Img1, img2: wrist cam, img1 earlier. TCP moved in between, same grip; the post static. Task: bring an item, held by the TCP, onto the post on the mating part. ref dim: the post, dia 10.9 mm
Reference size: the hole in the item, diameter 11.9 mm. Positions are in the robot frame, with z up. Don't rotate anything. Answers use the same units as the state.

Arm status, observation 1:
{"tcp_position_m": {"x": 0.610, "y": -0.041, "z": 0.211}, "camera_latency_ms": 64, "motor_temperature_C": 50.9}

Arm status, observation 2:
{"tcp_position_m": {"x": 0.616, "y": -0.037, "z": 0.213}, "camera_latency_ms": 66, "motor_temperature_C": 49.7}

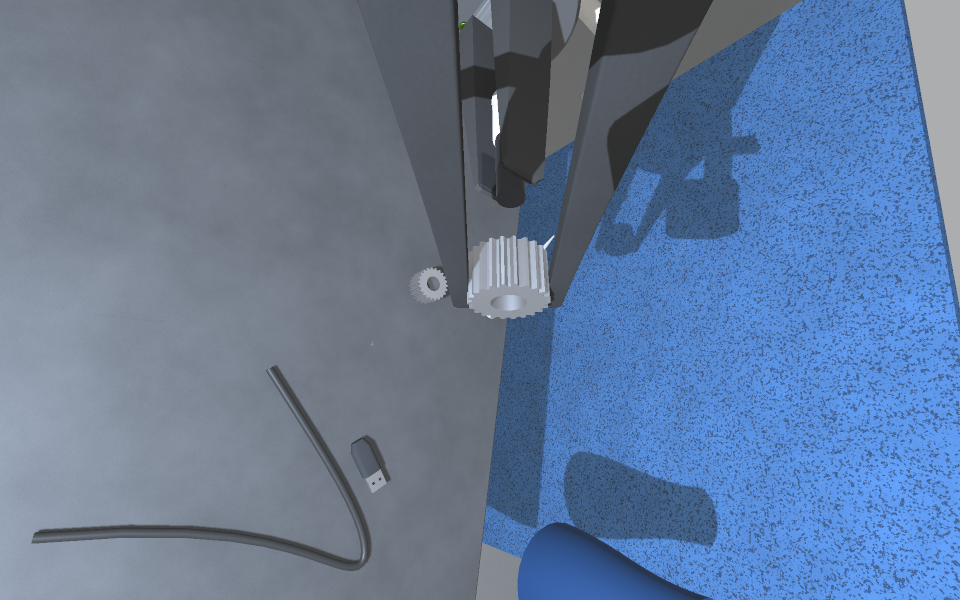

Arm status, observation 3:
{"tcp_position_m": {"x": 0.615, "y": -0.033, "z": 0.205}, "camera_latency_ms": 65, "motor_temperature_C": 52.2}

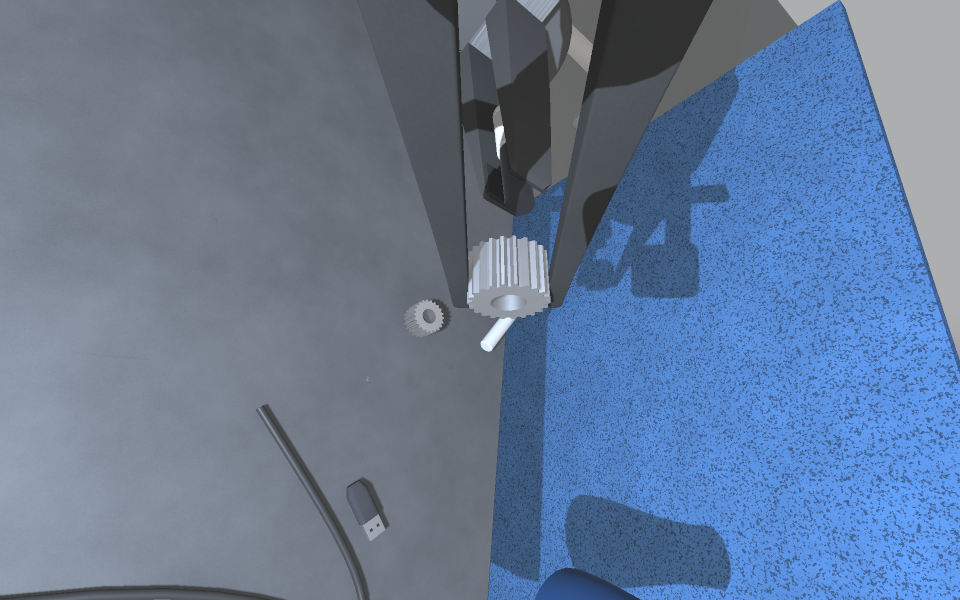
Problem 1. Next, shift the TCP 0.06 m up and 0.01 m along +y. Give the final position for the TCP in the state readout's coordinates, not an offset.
{"x": 0.615, "y": -0.023, "z": 0.265}

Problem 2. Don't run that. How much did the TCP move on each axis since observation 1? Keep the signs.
{"x": 0.005, "y": 0.008, "z": -0.006}
